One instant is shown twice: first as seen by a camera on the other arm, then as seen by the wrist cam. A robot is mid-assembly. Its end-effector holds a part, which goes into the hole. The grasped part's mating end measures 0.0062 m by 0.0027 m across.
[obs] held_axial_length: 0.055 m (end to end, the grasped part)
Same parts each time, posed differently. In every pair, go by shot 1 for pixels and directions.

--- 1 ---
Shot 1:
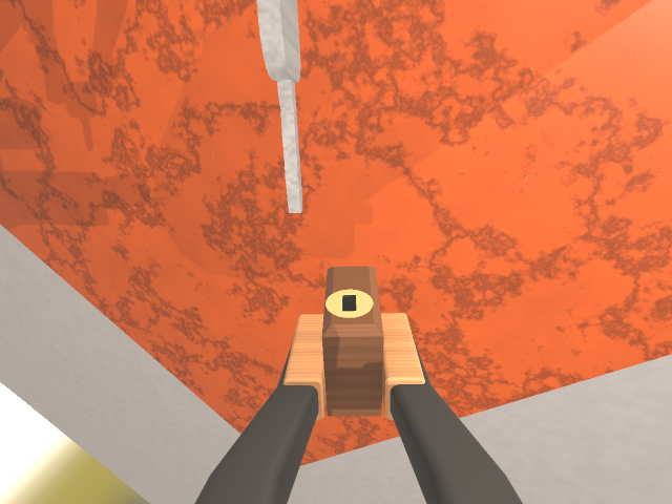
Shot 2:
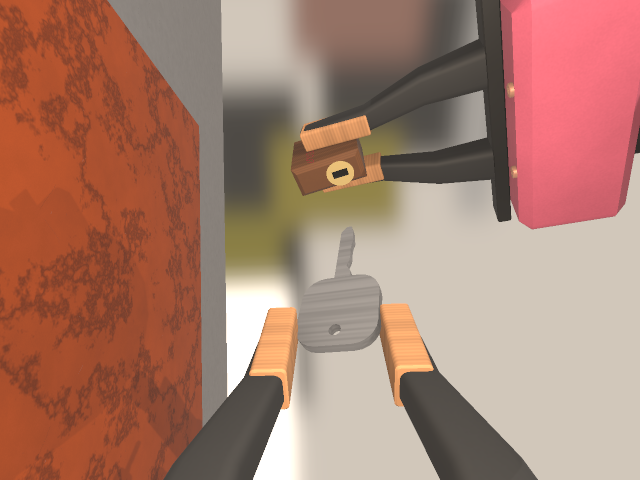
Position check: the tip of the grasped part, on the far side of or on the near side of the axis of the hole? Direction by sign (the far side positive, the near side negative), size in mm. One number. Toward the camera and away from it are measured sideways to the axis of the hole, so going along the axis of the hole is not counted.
1.4
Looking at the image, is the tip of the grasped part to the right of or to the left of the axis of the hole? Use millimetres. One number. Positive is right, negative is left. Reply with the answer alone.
-11.6
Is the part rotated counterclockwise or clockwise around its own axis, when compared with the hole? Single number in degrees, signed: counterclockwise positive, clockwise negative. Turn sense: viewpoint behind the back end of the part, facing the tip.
0
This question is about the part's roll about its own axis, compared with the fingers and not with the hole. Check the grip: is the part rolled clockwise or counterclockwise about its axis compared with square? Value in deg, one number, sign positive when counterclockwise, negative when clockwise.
17
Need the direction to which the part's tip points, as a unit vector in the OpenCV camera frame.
[0.04, 0.94, 0.34]

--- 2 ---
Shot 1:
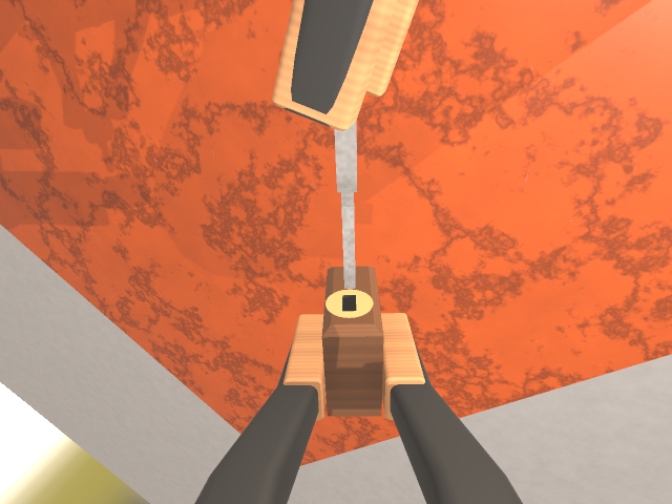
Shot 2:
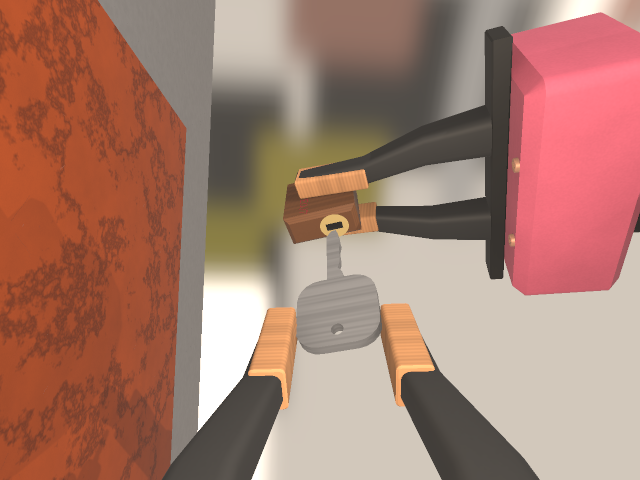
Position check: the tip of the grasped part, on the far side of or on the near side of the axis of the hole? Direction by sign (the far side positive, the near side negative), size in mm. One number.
0.1
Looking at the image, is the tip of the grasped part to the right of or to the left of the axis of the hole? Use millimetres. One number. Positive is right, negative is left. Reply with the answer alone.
0.3
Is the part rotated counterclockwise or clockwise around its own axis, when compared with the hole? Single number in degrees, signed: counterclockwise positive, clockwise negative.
0
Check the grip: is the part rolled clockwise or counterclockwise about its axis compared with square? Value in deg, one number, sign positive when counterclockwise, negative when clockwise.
13
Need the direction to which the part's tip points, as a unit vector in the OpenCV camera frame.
[0.04, 0.88, 0.48]

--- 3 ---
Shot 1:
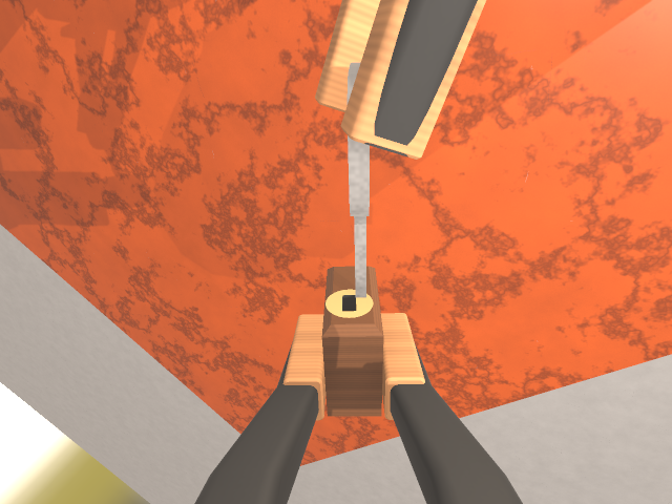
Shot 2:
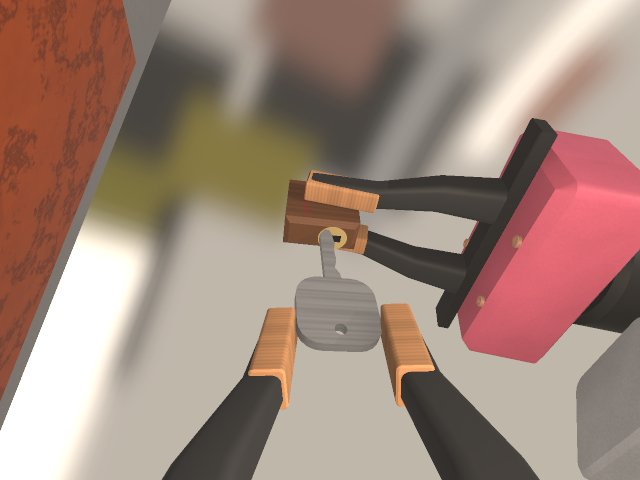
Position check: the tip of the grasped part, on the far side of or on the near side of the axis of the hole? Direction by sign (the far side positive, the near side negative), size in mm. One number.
3.0
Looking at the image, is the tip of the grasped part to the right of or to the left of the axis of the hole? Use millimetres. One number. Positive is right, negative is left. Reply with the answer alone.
3.0
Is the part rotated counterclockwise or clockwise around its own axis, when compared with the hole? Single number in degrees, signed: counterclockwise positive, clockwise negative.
-2
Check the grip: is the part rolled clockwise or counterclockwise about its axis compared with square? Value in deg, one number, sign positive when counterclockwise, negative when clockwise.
-13
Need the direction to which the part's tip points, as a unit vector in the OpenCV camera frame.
[0.04, 0.84, 0.55]

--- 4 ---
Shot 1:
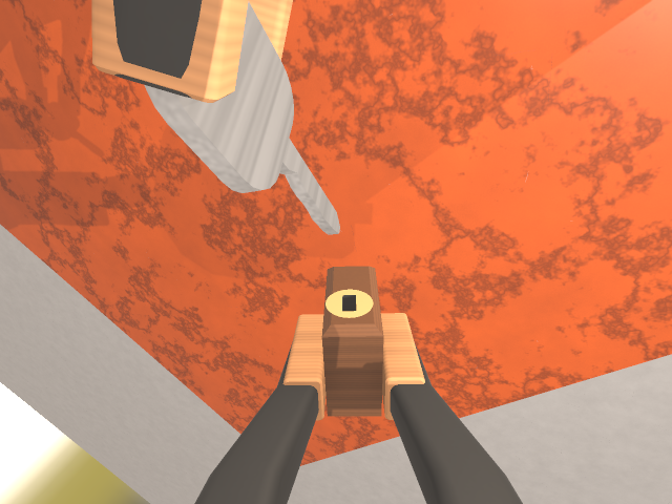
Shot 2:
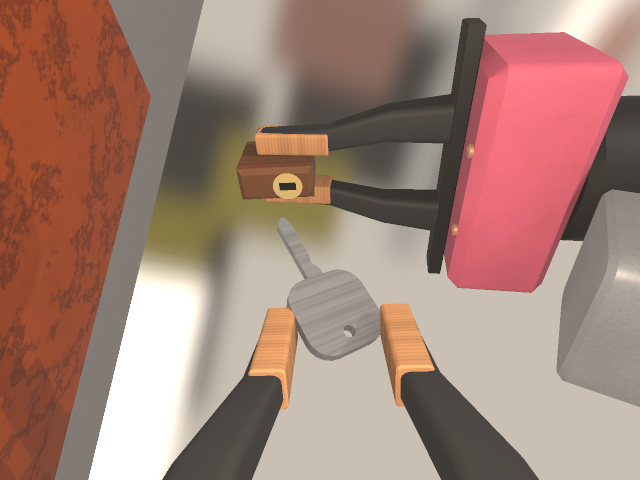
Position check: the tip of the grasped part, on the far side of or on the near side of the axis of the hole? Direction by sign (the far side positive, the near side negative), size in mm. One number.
1.2
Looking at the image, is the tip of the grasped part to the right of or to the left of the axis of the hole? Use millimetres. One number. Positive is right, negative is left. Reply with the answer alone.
-3.0
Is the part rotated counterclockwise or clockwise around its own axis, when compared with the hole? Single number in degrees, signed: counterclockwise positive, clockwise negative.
-13
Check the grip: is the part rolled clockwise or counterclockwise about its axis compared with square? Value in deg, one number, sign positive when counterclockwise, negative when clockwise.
-18
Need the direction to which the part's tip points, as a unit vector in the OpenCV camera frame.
[0.37, 0.49, 0.79]

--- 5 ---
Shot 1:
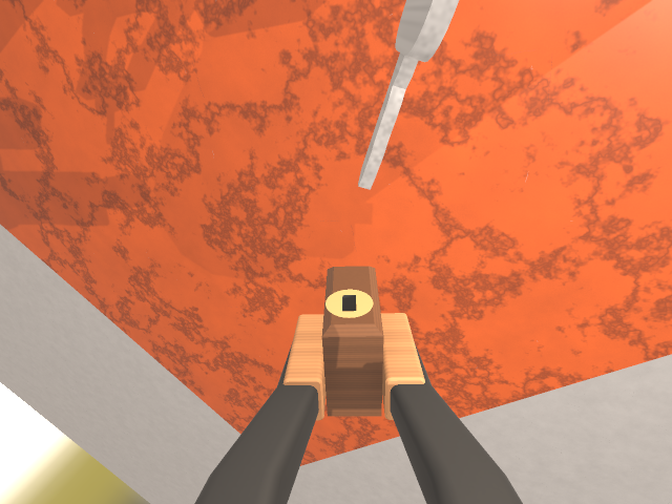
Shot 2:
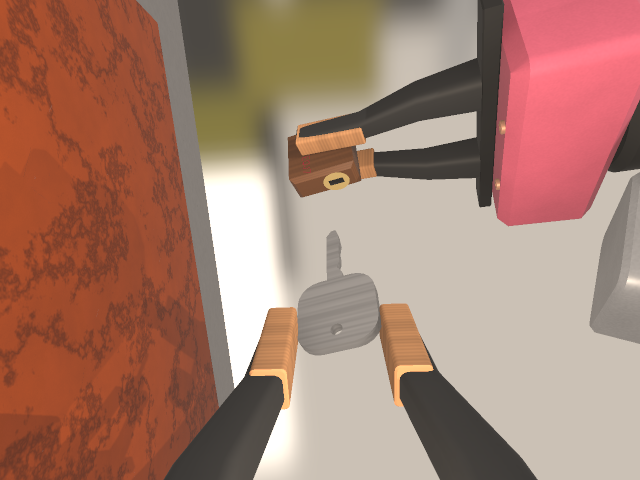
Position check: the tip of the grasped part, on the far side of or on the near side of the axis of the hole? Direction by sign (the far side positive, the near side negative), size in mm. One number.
2.6
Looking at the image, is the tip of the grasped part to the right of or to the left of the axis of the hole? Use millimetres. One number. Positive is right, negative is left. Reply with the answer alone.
3.9
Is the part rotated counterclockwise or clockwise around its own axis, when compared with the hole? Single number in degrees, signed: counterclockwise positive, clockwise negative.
2
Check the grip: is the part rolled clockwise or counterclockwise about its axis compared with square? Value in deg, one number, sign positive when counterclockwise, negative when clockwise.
18
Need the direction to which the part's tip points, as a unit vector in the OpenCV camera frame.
[-0.28, 0.82, 0.50]
